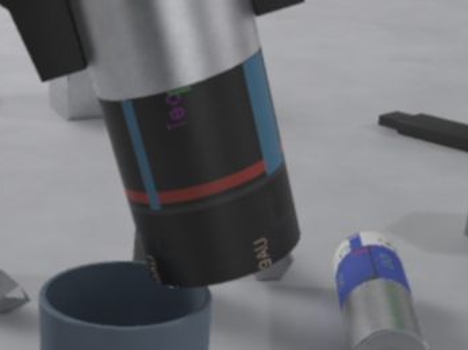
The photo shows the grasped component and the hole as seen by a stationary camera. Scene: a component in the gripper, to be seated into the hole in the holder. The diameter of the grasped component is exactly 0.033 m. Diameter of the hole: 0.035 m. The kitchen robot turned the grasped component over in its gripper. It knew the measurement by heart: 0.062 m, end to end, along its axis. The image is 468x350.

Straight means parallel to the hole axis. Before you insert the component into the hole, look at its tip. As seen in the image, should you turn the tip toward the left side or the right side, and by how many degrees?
The left side, 17 degrees

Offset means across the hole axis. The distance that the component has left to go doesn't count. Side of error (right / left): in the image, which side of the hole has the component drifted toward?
Right

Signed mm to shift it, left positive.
20.8 mm

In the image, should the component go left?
Yes

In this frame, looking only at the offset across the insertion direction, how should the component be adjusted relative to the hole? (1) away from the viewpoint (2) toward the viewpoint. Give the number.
2

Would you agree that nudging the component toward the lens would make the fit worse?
No
